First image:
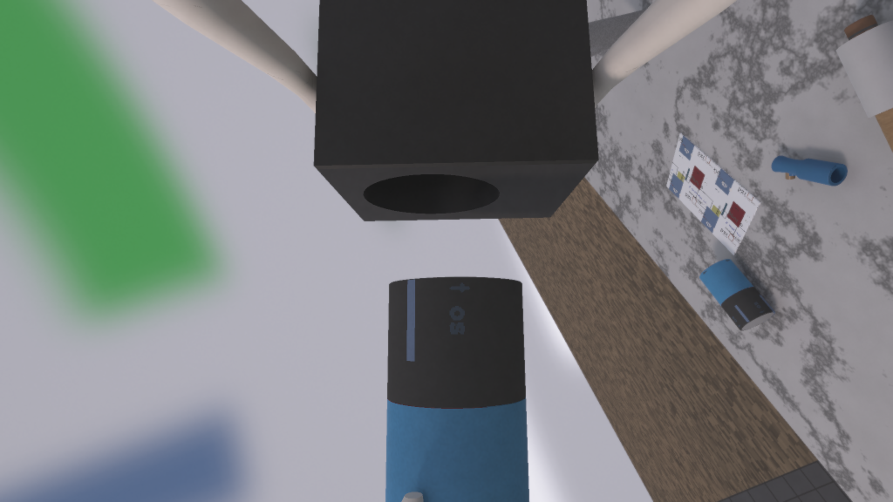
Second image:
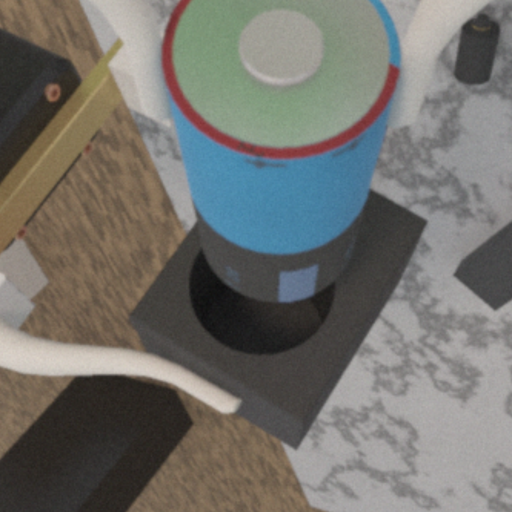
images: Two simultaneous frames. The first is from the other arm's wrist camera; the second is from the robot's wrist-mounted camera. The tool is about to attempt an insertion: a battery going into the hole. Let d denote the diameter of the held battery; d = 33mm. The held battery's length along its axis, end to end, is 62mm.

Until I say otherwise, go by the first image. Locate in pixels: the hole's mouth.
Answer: (431, 196)
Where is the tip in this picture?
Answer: (455, 283)
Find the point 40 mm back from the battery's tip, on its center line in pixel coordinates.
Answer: (457, 452)
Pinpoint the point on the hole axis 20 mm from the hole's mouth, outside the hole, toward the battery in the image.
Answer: (432, 274)
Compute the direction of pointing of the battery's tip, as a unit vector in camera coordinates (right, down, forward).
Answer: [-0.01, -0.99, 0.17]
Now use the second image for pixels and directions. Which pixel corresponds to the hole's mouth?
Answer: (262, 284)
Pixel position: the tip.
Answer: (278, 229)
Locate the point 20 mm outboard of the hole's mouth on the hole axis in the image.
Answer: (261, 252)
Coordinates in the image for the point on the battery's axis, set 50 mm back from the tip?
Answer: (280, 95)
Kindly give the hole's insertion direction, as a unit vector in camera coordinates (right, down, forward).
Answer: [-0.03, 0.28, 0.96]
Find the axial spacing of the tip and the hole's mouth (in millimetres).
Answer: 22 mm
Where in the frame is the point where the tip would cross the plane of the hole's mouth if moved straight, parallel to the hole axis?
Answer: (277, 267)
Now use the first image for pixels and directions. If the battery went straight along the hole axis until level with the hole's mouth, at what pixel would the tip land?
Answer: (453, 197)
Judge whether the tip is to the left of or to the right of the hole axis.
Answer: right
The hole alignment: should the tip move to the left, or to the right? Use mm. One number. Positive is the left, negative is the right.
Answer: 6
